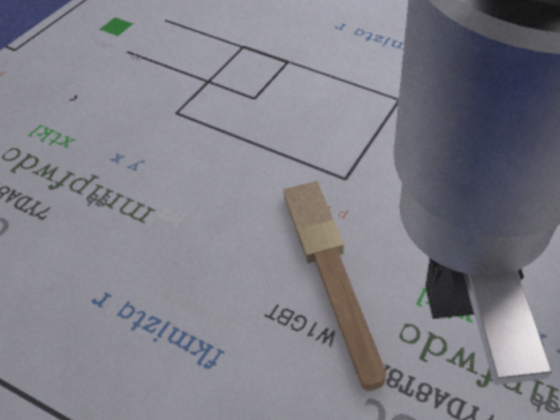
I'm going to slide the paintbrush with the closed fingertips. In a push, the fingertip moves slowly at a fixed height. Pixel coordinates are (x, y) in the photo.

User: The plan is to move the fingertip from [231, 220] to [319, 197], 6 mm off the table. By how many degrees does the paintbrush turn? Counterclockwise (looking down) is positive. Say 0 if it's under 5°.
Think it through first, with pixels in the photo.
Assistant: In the photo, it goes mostly right.
The center of mass is at [329, 264].
The push's line passes above the center of mass.
Pushing right, above the center of mass, turns it clockwise.
Answer: -20
